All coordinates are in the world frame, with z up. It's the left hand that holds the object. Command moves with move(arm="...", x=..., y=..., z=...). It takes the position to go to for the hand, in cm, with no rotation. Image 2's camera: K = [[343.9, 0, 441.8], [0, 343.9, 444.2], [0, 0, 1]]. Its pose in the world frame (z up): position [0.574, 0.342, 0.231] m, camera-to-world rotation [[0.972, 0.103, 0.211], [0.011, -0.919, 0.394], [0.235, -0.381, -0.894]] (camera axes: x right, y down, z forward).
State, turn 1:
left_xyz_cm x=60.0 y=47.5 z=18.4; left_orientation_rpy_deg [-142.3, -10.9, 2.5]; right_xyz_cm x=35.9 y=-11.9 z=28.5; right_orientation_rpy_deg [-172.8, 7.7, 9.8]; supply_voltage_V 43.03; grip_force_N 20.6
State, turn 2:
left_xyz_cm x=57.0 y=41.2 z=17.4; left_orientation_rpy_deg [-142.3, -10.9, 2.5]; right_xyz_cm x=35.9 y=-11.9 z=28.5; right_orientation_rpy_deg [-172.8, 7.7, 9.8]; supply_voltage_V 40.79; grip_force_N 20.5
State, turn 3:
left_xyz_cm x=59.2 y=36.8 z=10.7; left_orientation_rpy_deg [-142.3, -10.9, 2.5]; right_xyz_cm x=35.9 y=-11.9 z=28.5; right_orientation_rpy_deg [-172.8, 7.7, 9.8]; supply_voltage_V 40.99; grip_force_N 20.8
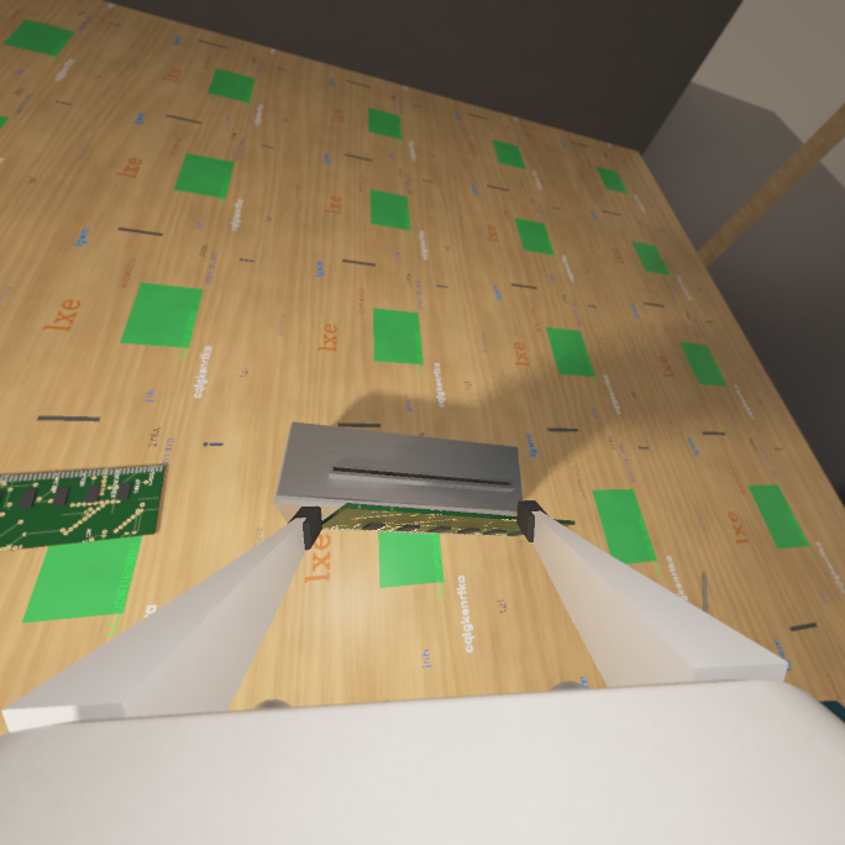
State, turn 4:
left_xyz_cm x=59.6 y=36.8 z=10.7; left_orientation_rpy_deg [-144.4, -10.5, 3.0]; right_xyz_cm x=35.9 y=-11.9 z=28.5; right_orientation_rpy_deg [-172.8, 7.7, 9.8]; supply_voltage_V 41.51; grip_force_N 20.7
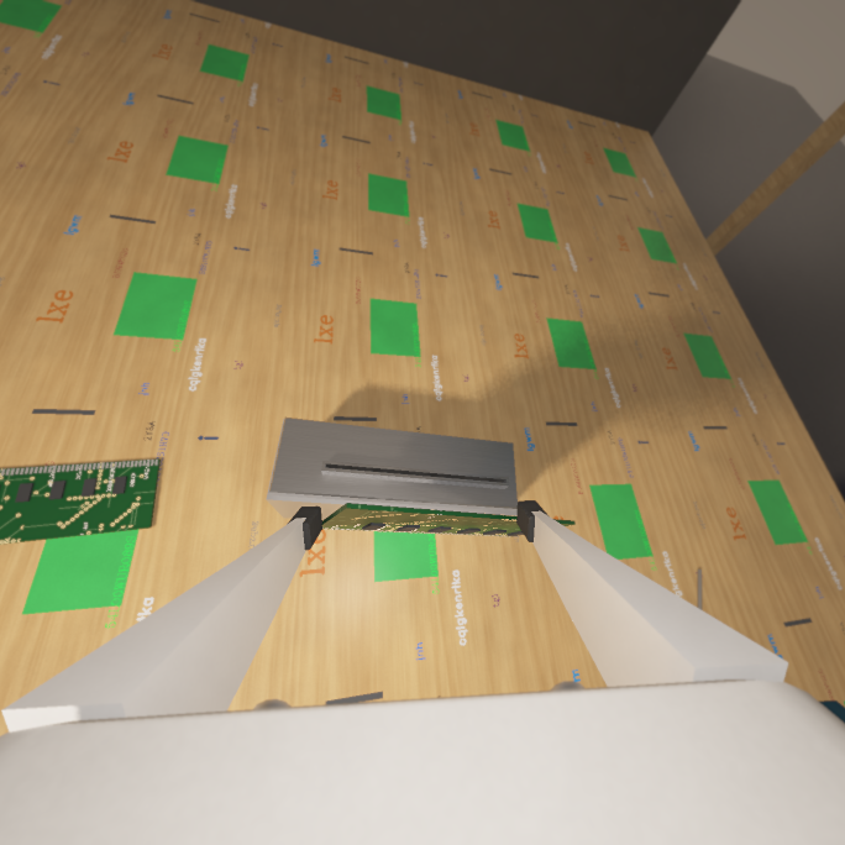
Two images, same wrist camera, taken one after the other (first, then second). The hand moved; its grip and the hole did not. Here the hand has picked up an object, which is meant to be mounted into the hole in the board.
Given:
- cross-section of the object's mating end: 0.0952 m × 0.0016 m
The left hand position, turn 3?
x=59.2 y=36.8 z=10.7
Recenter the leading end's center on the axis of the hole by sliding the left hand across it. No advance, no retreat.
move(arm="left", x=59.5, y=40.0, z=10.7)
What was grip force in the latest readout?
20.7 N
